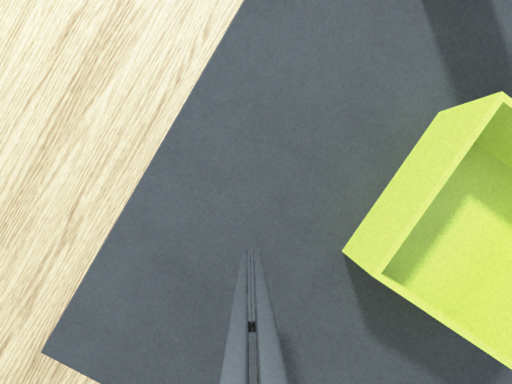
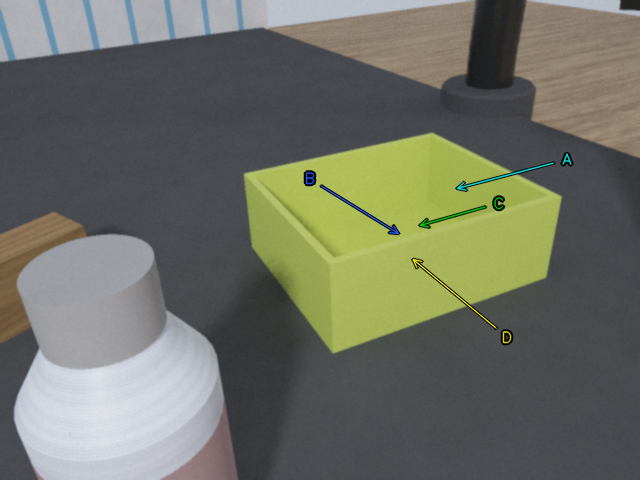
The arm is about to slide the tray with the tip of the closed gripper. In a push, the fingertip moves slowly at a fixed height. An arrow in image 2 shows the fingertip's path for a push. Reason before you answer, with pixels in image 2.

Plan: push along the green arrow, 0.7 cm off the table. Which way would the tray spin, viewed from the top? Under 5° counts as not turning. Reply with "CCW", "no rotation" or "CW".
Center of mass: [390, 234]
Path: [485, 206] to [420, 225]
Looking along the push, its line passes 1.7 cm right of the center of mass.
Pushing on the right turns it counterclockwise.
Answer: CCW
